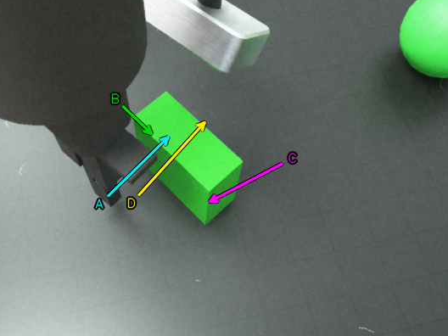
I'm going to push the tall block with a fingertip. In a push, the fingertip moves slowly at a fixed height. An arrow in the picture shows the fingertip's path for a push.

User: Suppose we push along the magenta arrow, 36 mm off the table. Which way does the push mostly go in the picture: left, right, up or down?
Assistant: left

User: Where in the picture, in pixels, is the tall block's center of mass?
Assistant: [186, 161]

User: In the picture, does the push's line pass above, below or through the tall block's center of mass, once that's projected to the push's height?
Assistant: Below it

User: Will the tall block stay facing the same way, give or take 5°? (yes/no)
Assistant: no
